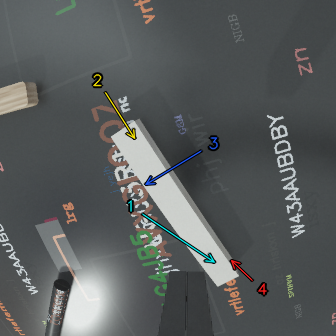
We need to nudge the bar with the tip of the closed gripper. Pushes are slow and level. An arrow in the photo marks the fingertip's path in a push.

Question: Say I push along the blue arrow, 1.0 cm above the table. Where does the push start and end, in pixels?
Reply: From [201, 151] to [146, 184]

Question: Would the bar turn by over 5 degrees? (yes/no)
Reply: yes
